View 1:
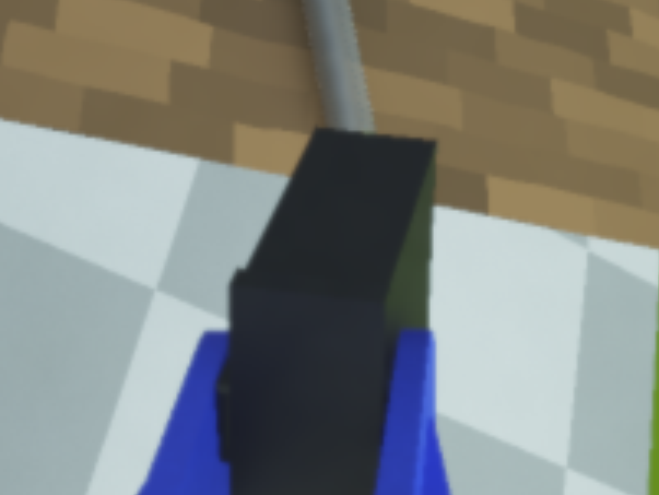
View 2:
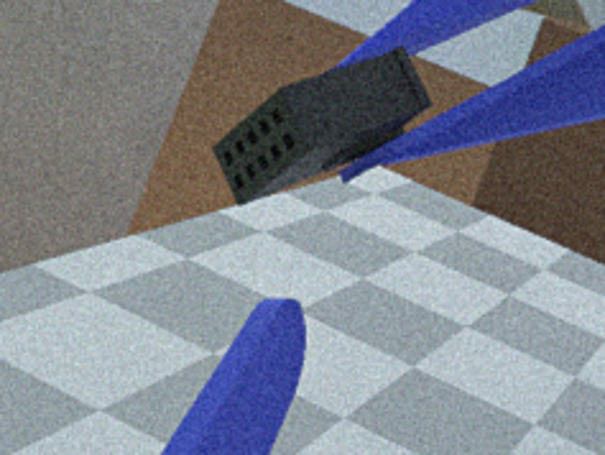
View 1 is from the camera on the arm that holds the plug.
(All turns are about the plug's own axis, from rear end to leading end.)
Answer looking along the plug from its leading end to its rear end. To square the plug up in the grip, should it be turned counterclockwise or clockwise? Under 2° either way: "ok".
Clockwise

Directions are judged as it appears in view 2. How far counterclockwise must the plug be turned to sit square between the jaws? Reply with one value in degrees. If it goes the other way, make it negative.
-4

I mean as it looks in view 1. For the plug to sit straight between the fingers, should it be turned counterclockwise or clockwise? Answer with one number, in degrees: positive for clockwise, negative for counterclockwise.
-4

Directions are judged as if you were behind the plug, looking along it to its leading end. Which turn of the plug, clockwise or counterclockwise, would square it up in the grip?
Counterclockwise
